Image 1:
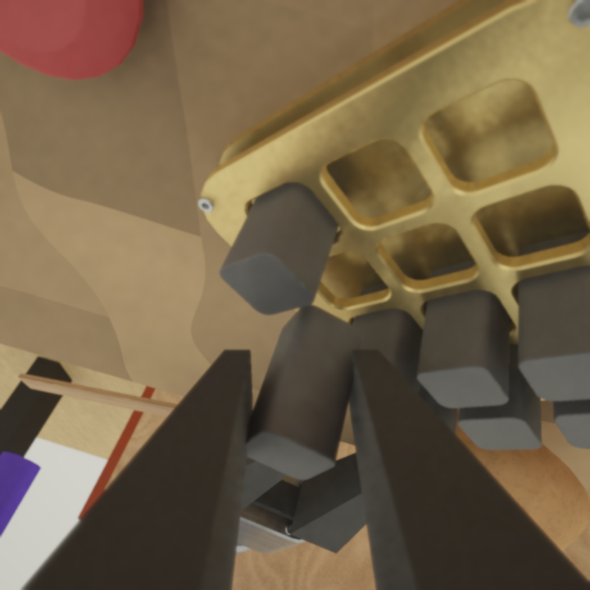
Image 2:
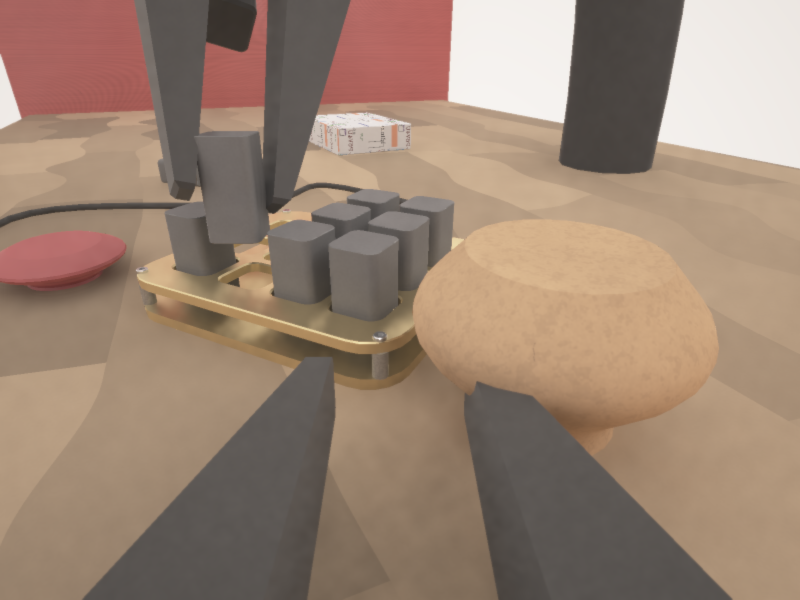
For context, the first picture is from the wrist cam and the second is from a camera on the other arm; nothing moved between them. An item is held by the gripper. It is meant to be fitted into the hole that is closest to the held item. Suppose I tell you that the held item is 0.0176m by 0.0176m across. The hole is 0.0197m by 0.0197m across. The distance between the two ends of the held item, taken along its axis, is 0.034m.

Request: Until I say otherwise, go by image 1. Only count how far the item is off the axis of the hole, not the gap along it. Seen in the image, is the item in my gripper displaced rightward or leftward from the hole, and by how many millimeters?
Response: Leftward, 2 mm
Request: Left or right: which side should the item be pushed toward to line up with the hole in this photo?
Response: right
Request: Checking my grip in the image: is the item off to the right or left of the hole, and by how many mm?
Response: Left, 2 mm
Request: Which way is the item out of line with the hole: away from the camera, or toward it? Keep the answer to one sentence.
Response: It is out of line away from the camera.
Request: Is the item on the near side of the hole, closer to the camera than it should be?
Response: No
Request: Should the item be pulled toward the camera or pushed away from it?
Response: pulled
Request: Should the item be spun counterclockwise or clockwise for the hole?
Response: Clockwise
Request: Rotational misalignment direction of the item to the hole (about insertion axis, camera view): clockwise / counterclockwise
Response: counterclockwise
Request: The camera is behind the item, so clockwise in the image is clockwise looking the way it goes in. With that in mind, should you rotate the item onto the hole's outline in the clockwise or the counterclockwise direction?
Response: Rotate it in the clockwise direction.
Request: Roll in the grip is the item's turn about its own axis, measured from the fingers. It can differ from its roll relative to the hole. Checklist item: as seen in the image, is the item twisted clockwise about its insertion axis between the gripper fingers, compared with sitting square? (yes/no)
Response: Yes
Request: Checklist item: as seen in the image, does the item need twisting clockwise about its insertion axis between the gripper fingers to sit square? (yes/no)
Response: No
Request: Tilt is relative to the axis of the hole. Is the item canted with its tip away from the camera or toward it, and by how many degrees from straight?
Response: Tip away from the camera, 3°
